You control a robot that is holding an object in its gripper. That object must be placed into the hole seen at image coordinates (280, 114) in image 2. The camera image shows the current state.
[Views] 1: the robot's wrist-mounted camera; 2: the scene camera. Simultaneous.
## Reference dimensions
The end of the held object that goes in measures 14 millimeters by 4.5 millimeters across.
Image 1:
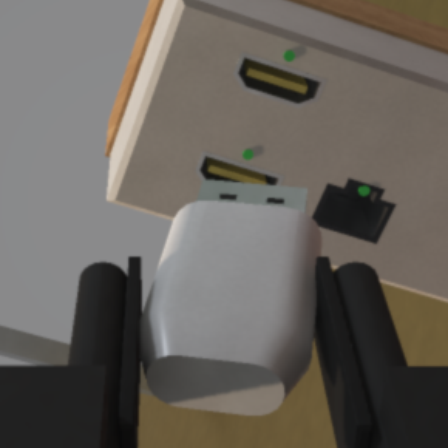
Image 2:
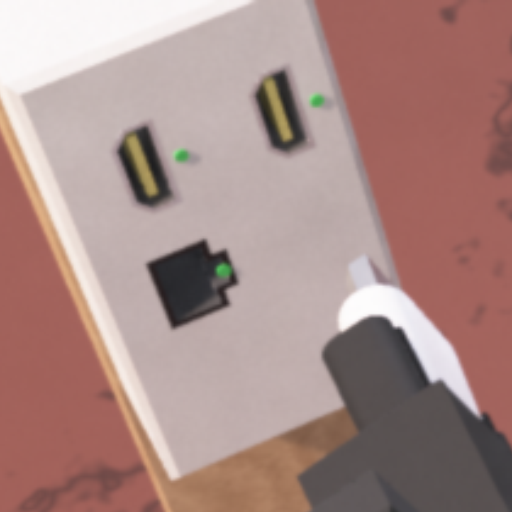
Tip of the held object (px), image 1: (254, 197)
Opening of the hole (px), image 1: (277, 82)
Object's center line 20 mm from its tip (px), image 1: (236, 282)
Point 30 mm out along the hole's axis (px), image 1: (300, 153)
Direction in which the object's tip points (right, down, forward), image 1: [0.19, -0.50, 0.84]
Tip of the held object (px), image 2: (381, 297)
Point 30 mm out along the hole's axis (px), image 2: (361, 253)
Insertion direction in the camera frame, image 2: [-0.47, -0.71, 0.53]
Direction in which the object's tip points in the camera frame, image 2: [-0.34, -0.66, 0.67]
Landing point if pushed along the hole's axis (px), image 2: (253, 75)
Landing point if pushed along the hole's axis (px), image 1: (230, 78)

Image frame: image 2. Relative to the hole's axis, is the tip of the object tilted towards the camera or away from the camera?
Away

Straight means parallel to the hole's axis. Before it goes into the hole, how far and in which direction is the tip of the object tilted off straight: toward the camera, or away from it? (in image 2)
10.4° away from the camera

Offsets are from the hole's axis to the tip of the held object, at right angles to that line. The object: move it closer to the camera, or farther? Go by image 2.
Farther

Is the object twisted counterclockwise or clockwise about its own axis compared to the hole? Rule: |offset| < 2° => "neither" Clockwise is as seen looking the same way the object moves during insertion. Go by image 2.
Counterclockwise

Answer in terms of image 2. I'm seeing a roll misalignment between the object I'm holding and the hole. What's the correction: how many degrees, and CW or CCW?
19.0° CW

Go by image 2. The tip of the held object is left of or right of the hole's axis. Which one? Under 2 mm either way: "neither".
neither
